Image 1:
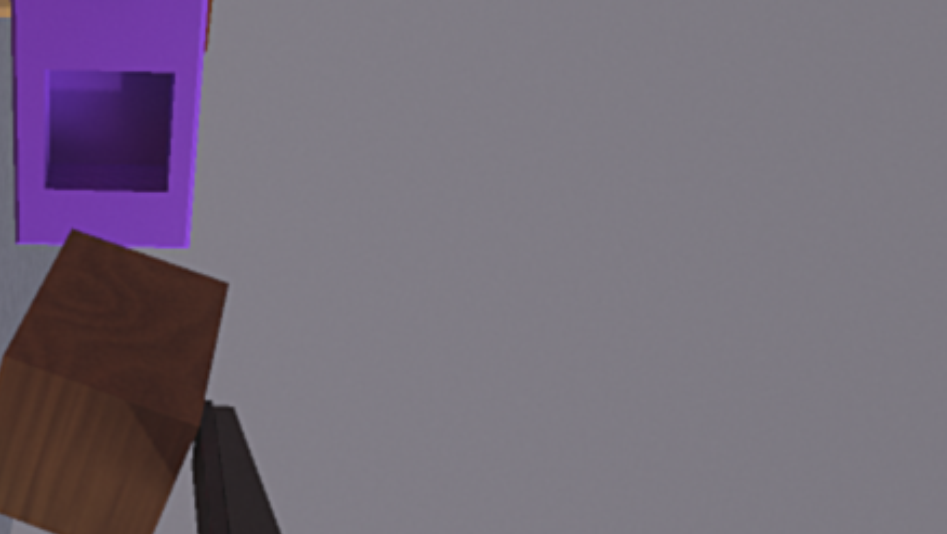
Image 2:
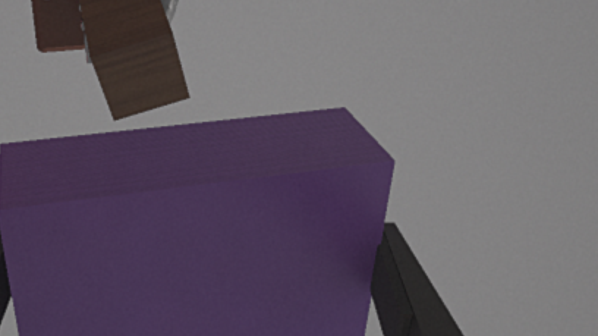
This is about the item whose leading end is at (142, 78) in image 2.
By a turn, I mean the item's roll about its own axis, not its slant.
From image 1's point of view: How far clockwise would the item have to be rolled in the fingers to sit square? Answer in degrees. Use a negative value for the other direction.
-14
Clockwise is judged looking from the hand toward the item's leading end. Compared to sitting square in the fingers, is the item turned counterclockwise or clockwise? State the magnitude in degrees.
clockwise, 14°
